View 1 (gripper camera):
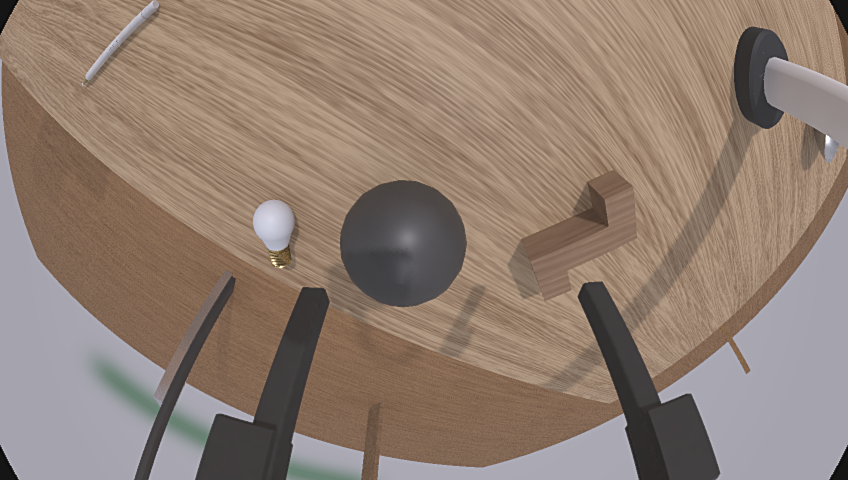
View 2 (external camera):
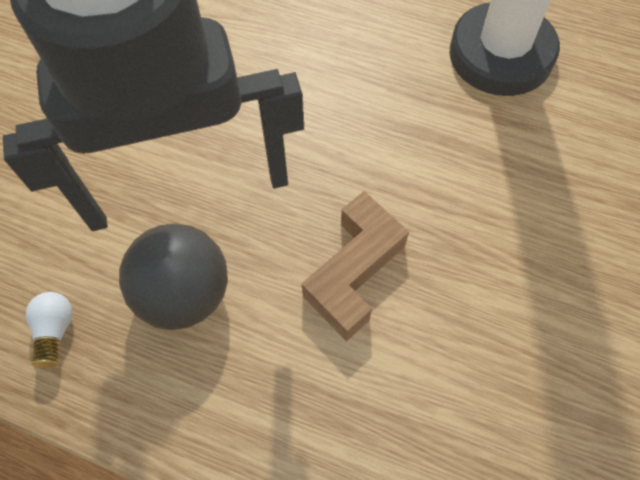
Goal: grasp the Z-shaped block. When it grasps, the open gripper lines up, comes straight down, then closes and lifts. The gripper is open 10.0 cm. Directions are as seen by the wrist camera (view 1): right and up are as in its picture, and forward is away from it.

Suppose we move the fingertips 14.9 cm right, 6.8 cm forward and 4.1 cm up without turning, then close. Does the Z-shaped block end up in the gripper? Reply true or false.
true
